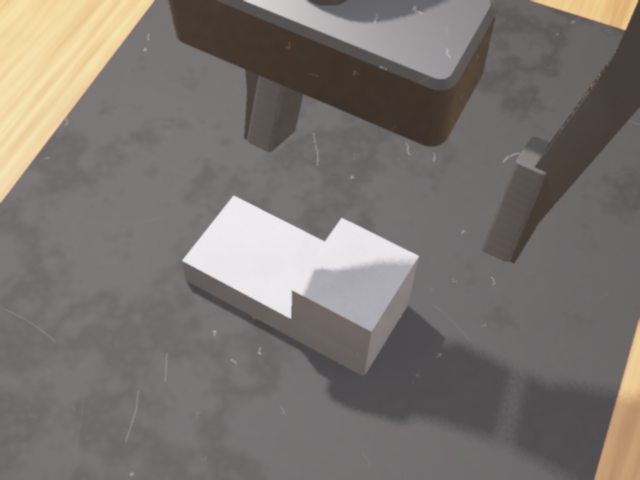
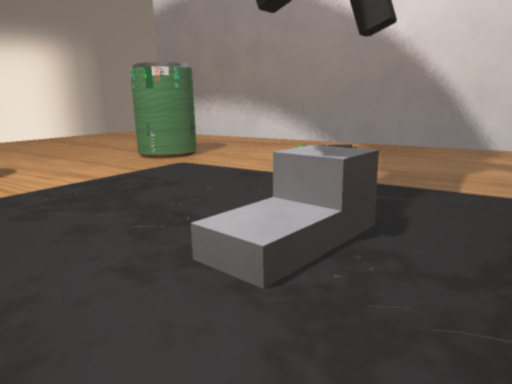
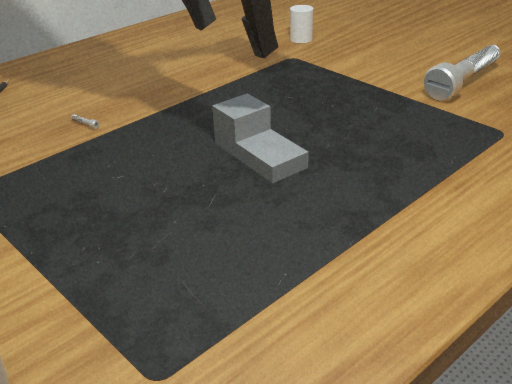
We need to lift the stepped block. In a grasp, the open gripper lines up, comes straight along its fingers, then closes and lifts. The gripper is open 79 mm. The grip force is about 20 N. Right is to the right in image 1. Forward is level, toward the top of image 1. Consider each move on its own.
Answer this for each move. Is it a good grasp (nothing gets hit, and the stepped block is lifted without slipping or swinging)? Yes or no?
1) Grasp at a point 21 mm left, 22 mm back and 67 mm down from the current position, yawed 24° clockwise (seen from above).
No
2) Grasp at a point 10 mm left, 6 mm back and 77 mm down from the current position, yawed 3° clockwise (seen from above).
Yes
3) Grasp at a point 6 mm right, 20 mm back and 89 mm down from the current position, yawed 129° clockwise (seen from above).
No
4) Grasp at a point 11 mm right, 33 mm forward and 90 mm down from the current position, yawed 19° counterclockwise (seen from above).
No
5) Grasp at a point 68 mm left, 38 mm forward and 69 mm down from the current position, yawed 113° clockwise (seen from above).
No
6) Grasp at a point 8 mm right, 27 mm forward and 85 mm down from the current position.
Yes
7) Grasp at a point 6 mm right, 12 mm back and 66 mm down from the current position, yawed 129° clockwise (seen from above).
No
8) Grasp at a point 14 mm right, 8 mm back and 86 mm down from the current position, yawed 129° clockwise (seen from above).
No
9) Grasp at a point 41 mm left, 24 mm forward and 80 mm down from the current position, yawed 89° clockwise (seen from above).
No
